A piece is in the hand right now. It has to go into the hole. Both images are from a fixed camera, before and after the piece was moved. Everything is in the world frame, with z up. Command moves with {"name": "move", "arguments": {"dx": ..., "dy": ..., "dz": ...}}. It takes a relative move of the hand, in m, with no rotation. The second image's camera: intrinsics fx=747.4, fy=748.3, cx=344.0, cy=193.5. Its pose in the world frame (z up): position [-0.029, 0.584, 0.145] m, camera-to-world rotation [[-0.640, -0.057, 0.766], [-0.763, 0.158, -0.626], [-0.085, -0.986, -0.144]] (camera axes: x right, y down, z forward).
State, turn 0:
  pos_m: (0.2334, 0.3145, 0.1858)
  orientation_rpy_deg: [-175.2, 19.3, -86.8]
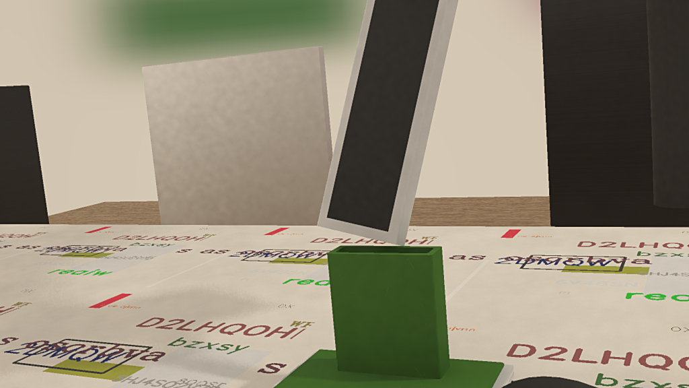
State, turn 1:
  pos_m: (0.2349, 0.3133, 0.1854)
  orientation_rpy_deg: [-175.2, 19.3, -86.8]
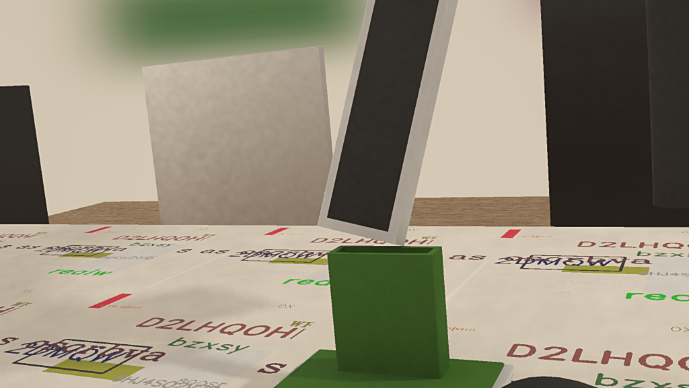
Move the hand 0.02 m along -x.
{"name": "move", "arguments": {"dx": -0.0200, "dy": 0.0000, "dz": 0.0000}}
